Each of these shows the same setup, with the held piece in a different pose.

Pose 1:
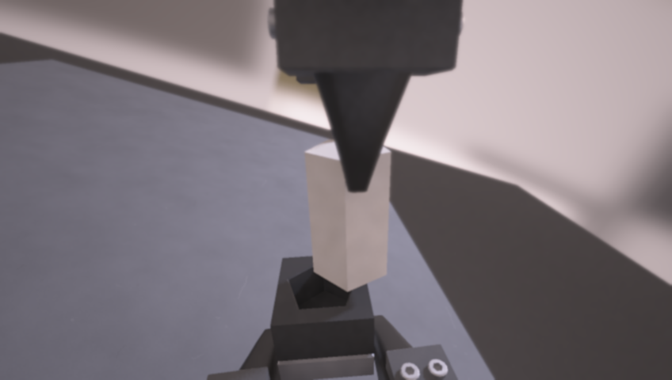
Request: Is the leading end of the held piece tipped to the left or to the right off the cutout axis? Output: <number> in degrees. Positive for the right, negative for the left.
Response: -0.9
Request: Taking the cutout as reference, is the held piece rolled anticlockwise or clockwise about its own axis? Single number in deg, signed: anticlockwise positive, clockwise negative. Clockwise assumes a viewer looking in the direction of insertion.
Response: +26.7
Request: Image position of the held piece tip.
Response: (350, 265)
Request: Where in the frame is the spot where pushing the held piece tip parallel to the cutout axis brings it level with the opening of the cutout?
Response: (351, 282)

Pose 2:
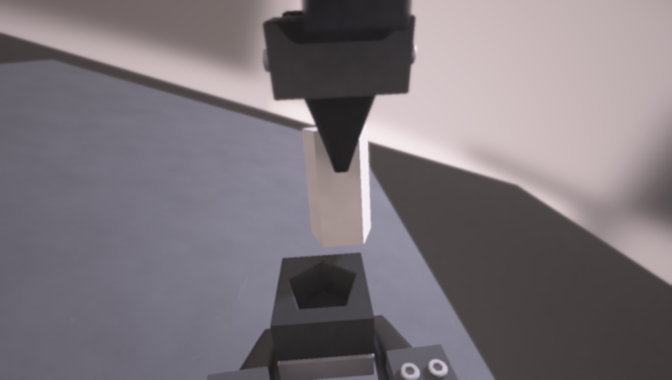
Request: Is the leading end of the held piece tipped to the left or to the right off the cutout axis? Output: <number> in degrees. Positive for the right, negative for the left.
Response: +0.3
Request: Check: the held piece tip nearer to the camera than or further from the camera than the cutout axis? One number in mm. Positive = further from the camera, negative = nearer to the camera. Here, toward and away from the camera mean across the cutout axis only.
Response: +18
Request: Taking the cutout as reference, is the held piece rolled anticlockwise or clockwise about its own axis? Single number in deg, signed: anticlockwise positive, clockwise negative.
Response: +0.1
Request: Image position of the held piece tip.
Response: (341, 233)
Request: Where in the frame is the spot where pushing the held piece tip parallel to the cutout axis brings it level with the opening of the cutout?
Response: (342, 252)

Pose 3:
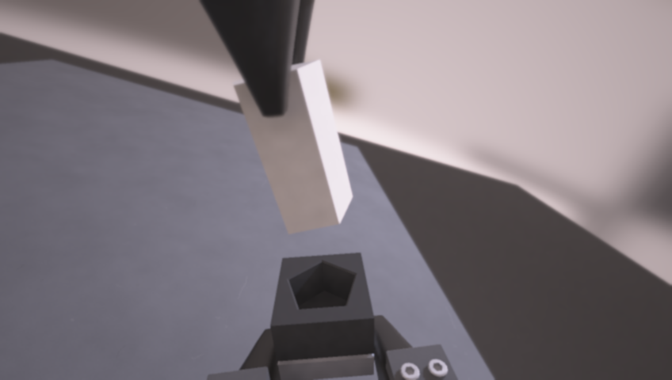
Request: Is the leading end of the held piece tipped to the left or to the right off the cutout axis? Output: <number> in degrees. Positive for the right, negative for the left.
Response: +10.5
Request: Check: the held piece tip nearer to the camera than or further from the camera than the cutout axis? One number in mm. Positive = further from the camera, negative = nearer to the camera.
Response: 0
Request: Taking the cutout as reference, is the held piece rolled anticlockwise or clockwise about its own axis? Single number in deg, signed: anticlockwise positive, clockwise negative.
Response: -2.4
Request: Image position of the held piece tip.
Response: (315, 210)
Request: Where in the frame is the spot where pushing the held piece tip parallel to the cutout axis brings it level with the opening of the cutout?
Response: (322, 284)

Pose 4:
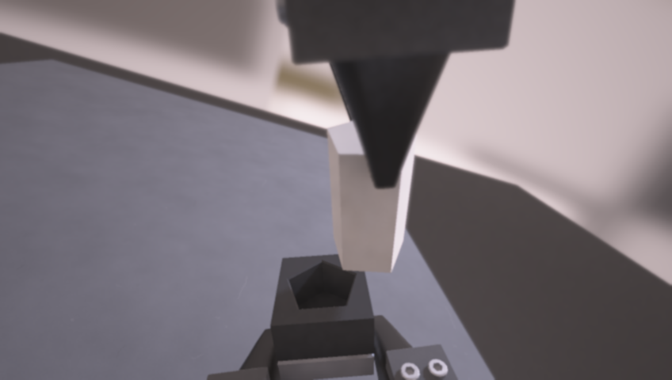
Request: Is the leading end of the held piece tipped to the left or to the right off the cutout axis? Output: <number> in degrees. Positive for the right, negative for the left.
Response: -0.5
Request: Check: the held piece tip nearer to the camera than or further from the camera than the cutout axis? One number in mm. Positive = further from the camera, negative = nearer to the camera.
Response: +1
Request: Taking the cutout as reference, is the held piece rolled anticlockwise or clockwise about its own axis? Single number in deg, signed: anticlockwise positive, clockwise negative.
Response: -9.6
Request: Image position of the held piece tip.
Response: (367, 247)
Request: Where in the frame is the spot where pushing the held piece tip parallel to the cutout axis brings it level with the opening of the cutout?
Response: (367, 279)

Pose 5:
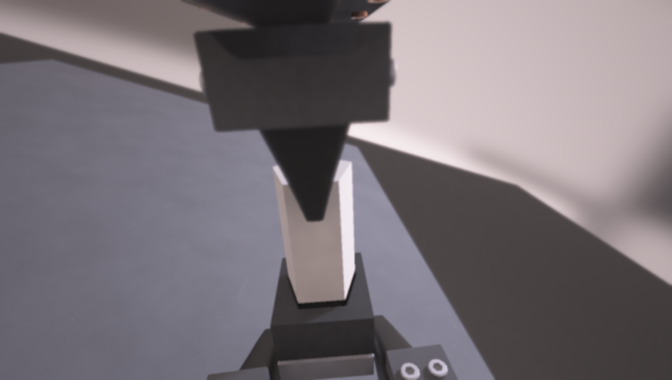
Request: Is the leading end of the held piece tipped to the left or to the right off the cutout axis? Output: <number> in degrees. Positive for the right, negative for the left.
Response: 0.0
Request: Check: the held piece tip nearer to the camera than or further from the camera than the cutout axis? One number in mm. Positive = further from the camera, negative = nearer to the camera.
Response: 0
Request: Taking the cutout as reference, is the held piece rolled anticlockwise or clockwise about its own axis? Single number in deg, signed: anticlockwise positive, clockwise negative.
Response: 0.0
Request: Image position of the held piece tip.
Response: (321, 279)
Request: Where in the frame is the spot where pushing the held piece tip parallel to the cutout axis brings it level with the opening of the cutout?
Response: (322, 283)

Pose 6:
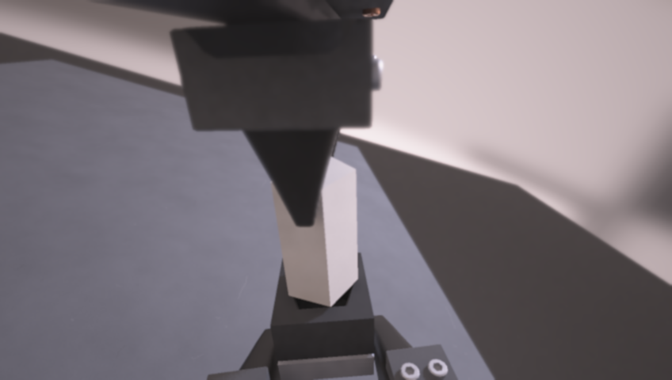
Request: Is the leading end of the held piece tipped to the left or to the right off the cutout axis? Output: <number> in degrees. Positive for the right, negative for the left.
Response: 0.0
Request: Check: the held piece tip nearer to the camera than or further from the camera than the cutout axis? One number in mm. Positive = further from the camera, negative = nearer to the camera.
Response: 0
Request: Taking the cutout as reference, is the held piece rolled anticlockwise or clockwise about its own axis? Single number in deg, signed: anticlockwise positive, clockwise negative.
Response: -23.5
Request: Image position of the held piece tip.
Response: (321, 279)
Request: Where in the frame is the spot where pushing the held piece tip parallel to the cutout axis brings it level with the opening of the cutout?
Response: (322, 284)

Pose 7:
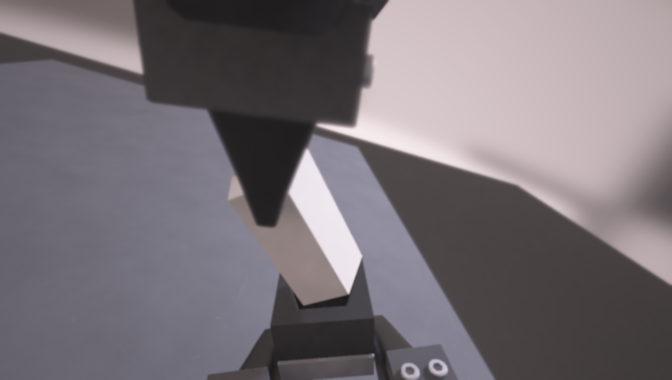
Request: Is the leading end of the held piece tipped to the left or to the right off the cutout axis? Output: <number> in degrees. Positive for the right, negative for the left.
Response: +20.6
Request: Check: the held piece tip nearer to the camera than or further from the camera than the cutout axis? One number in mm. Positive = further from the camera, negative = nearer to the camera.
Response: -5
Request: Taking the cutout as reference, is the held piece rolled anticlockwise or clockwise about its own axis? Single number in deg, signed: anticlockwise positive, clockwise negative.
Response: -6.9
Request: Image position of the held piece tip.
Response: (328, 273)
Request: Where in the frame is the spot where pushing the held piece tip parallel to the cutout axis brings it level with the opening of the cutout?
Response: (329, 292)

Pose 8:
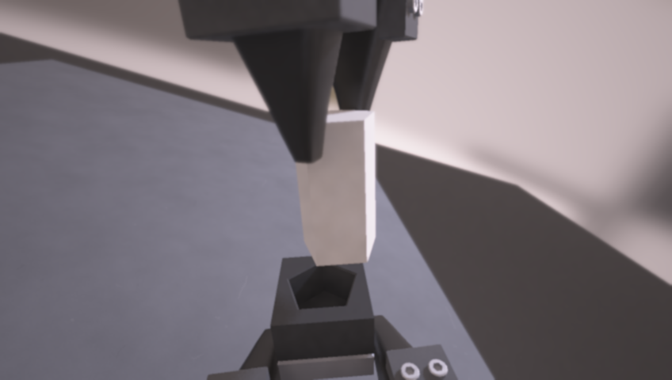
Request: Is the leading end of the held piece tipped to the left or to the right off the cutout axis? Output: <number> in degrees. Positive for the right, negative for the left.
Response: +0.1
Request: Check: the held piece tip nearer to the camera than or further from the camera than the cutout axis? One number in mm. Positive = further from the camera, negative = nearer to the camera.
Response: -2
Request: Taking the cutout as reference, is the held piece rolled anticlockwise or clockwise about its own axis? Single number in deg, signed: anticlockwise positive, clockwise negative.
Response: -0.7
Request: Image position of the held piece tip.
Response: (340, 245)
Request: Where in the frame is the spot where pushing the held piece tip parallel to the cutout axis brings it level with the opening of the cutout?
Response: (342, 285)
